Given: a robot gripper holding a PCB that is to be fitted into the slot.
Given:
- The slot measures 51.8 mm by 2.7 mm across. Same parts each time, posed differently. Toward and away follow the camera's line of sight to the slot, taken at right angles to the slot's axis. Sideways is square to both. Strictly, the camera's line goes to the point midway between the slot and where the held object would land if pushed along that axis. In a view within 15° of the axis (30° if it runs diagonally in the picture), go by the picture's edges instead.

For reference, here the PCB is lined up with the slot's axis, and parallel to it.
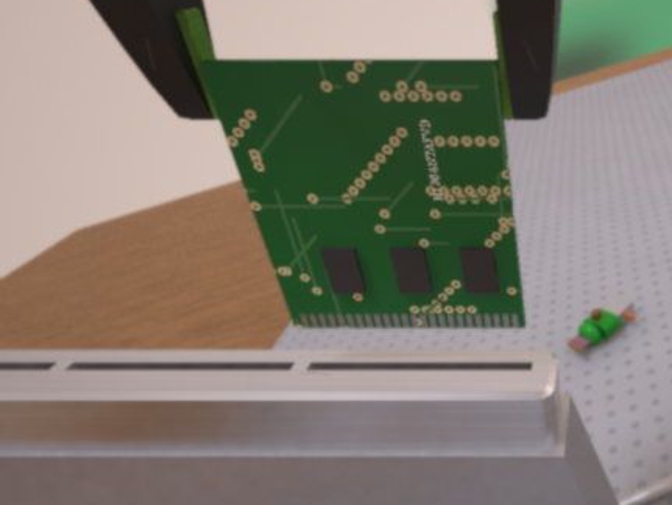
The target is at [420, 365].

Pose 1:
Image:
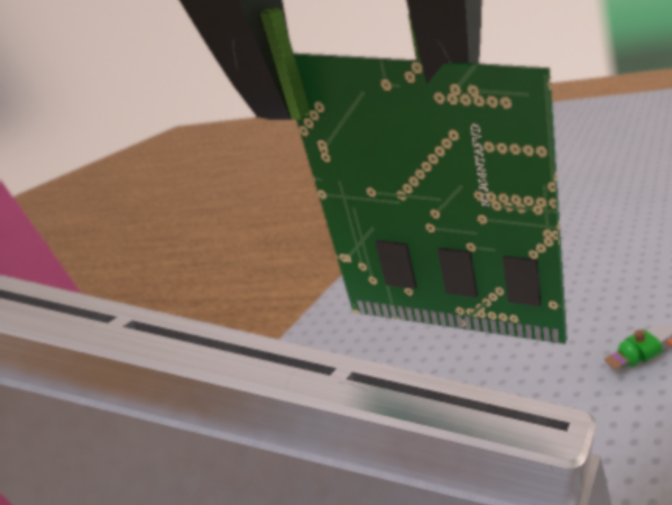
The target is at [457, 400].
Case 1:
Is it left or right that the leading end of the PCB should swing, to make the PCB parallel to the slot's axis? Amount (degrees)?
7° left

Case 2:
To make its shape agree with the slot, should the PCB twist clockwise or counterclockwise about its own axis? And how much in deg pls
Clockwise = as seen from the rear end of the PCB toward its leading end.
3° counterclockwise

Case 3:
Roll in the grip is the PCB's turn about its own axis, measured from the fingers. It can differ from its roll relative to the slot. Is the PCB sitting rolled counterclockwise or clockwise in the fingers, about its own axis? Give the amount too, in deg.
13° clockwise

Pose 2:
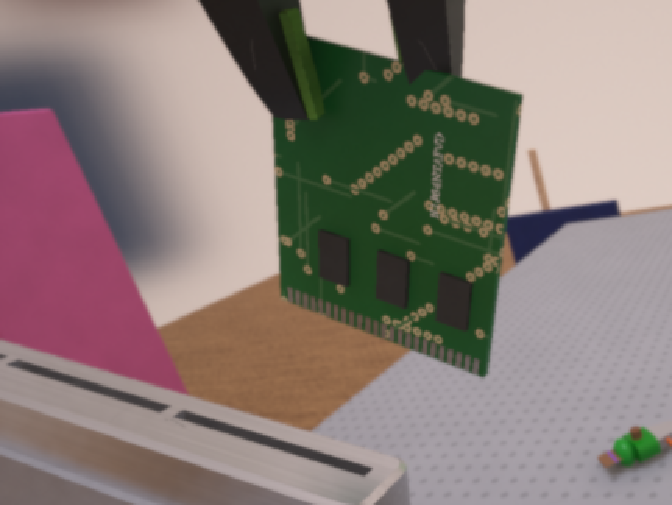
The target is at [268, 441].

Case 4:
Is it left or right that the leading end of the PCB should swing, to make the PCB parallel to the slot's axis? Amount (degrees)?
6° right

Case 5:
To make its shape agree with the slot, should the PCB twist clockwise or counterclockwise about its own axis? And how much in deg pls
0°

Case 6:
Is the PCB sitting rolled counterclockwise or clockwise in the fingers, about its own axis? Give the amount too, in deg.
19° clockwise

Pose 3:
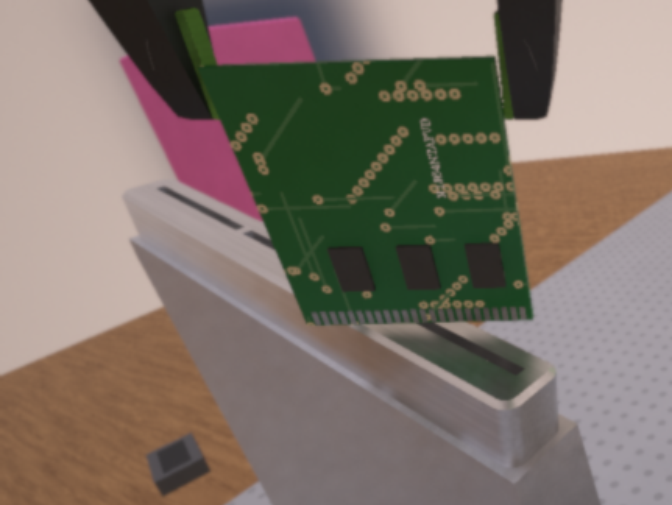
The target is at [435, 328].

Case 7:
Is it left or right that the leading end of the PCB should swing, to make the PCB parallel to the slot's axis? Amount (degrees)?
4° left

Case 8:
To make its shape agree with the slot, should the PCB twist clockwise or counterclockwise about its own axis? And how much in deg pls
34° clockwise

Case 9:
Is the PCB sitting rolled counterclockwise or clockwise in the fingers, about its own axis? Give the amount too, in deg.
0°

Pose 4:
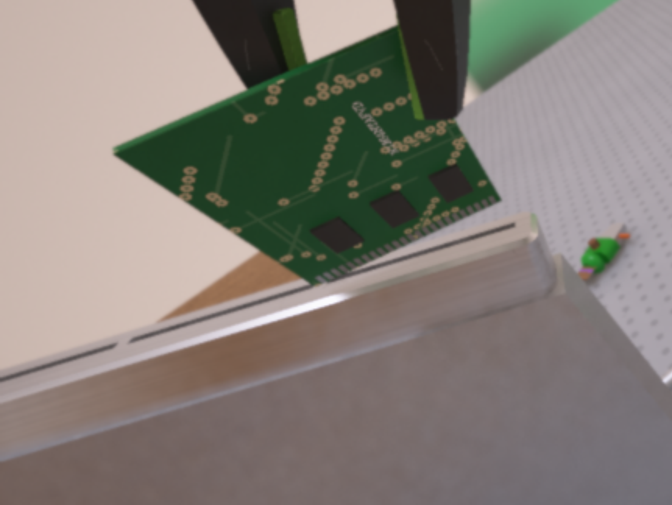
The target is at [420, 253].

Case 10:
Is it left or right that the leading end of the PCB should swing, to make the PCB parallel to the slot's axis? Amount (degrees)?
9° left

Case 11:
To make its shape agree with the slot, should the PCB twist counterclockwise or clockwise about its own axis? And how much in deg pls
11° clockwise

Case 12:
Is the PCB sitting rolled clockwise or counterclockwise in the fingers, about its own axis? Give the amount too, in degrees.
25° counterclockwise

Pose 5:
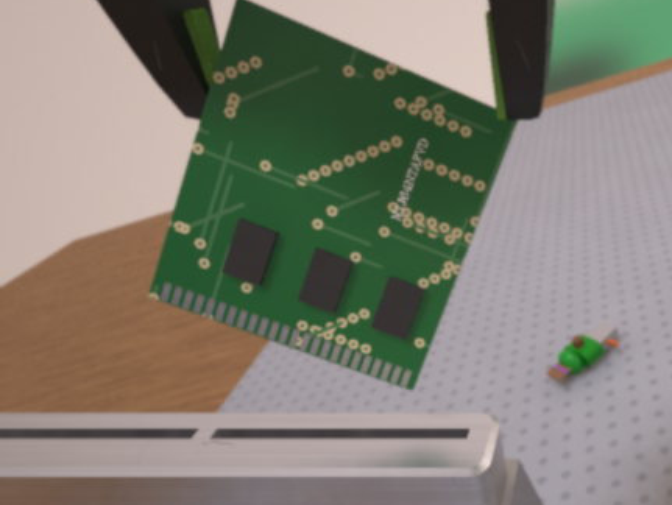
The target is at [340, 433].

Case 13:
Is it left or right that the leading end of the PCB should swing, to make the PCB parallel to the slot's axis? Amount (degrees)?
31° right

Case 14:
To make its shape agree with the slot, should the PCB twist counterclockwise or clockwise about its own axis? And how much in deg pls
0°

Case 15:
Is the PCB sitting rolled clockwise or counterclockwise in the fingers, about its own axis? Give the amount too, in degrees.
4° counterclockwise

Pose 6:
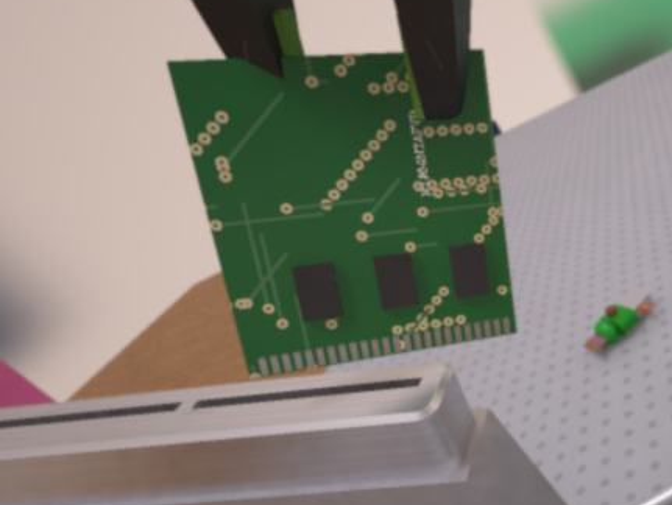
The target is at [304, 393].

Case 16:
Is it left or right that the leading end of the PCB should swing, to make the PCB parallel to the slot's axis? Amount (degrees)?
14° right

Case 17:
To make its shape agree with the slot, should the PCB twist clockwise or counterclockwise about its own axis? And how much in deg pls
22° clockwise

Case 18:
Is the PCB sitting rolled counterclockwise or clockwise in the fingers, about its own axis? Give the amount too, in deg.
18° counterclockwise

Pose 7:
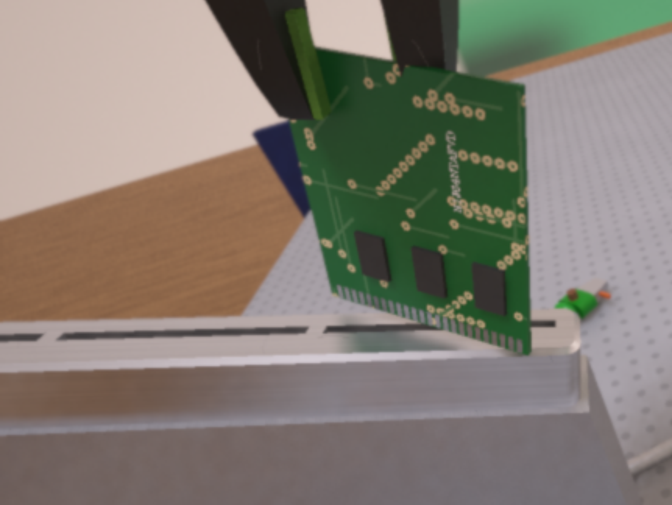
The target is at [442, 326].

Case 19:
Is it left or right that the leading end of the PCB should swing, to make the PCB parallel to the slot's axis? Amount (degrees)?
2° right

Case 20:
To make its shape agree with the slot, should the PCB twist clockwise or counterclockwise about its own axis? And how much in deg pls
25° counterclockwise

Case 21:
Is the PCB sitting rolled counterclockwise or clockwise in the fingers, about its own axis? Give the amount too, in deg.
20° clockwise
